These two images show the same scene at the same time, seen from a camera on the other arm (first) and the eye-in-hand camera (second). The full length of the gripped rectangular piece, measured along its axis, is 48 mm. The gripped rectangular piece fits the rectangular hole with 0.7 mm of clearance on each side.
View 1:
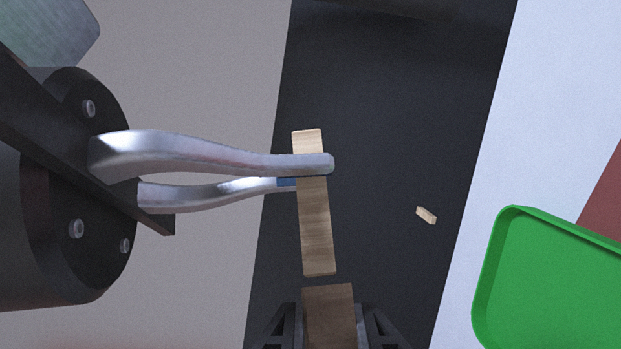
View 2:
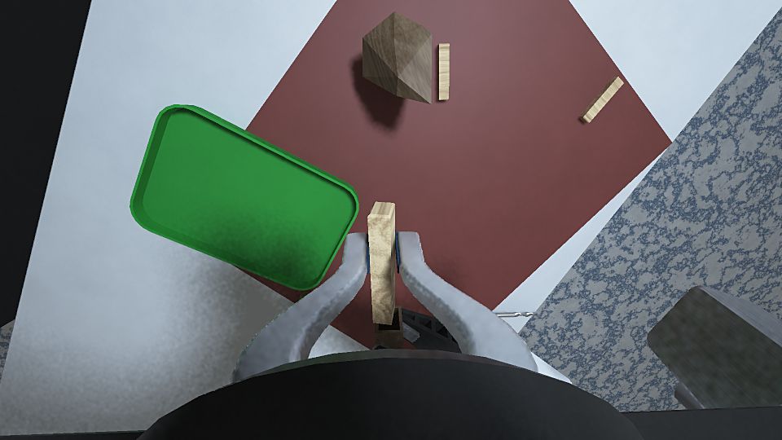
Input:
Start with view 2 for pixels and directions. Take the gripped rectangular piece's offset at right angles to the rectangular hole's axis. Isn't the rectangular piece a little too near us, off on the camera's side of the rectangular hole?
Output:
Yes
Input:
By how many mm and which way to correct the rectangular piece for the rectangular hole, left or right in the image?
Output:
1.6 mm right
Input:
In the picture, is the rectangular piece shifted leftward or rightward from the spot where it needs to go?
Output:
It's shifted leftward.
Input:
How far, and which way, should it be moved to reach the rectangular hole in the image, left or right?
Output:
1.6 mm right
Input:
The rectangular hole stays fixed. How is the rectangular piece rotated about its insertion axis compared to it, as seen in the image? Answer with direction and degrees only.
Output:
clockwise 11 degrees
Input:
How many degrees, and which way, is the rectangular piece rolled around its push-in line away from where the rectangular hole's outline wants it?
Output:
11° clockwise.
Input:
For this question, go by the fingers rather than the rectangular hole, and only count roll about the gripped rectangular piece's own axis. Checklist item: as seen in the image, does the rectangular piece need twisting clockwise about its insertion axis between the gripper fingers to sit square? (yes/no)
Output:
No
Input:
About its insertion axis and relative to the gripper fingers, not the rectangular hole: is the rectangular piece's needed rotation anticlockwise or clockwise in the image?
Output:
anticlockwise
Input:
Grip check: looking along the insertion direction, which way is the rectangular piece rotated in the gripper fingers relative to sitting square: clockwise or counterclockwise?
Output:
Clockwise
